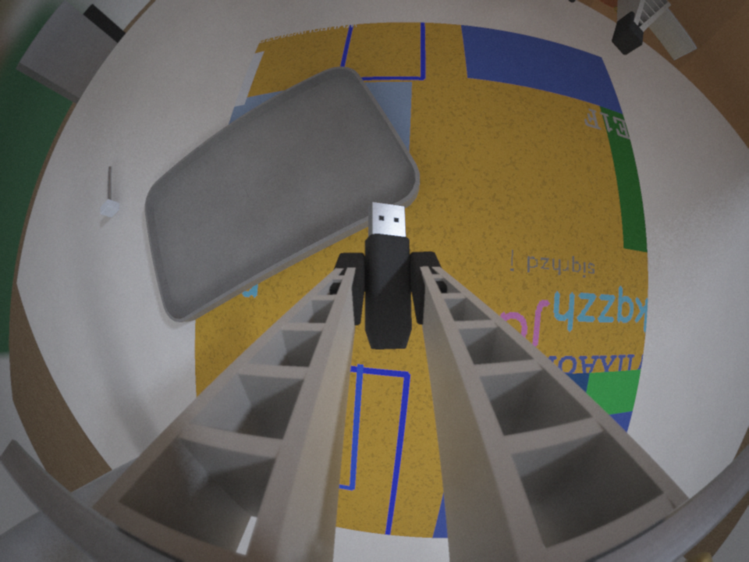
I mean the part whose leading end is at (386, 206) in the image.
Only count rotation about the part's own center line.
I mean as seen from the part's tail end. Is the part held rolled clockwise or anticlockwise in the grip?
Clockwise
